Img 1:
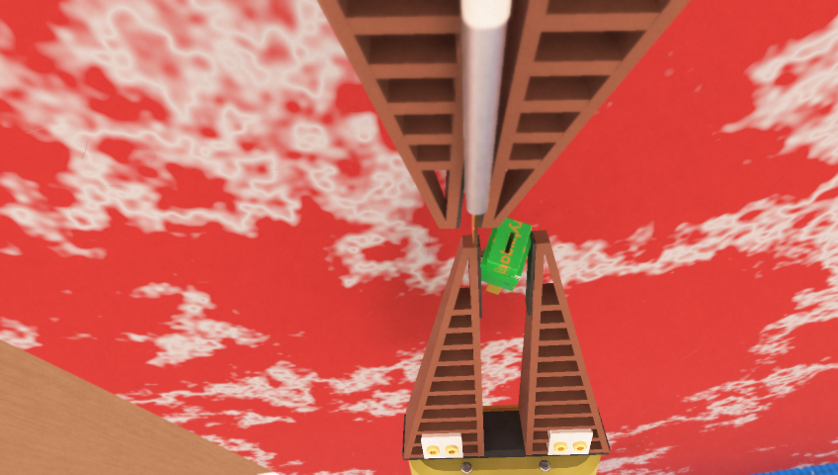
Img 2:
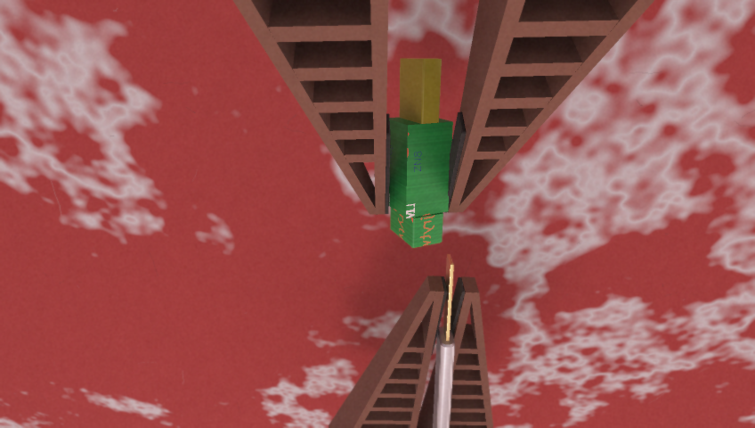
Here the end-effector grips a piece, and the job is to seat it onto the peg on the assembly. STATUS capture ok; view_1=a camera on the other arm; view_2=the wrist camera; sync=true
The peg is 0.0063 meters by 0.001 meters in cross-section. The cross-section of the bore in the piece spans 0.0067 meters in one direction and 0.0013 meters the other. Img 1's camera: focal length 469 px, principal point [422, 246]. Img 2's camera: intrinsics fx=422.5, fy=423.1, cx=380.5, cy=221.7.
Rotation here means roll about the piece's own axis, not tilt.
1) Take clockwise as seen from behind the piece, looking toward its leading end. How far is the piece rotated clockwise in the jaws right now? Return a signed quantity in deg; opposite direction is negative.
-22
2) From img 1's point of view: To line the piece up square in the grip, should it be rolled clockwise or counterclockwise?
Counterclockwise
